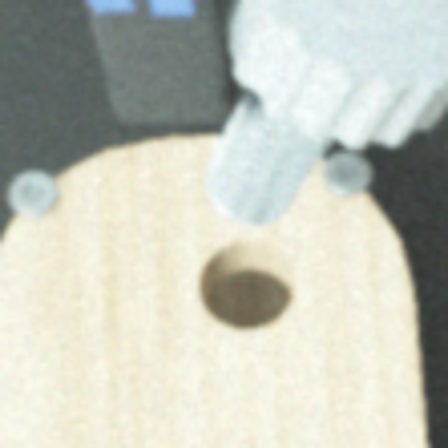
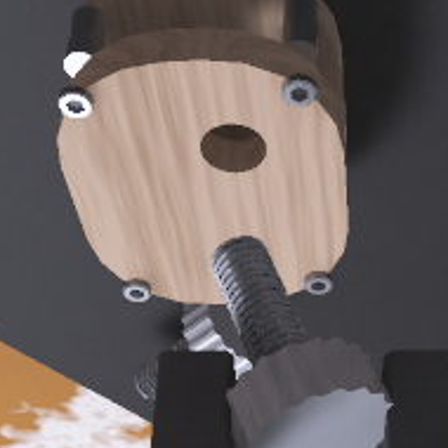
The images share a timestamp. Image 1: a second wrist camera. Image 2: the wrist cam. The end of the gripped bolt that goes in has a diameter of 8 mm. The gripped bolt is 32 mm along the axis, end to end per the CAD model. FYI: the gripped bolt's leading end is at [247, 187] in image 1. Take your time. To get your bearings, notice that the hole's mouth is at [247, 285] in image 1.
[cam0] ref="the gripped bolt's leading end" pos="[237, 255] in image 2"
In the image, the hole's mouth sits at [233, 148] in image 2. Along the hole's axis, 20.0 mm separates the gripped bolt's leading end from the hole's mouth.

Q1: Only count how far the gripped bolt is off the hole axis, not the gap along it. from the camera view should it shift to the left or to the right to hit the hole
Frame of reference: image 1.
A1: to the left
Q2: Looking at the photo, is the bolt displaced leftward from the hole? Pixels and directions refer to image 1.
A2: No
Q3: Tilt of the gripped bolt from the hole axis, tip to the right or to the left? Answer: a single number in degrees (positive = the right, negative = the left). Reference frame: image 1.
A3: -20.5
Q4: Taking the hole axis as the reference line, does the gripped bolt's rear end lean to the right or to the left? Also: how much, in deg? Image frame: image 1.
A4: 20.5 degrees right
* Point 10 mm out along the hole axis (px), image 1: [240, 239]
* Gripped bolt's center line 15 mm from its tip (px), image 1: [303, 94]
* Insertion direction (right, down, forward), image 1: [0.00, 0.28, 0.96]
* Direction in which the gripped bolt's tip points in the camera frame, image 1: [-0.35, 0.30, 0.89]
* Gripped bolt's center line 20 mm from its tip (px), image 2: [287, 367]
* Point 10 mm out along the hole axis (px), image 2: [230, 200]
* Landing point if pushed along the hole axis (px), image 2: [242, 148]
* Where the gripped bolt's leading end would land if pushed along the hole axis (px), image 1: [261, 284]
